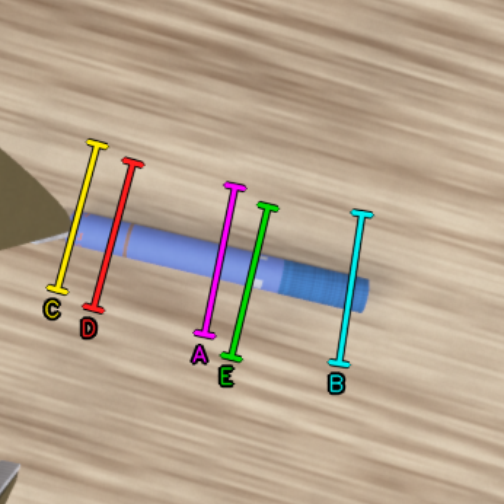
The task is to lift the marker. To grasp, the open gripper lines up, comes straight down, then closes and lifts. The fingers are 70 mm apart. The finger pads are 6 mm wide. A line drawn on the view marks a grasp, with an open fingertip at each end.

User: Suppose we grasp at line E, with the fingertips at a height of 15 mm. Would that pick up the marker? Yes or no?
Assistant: No
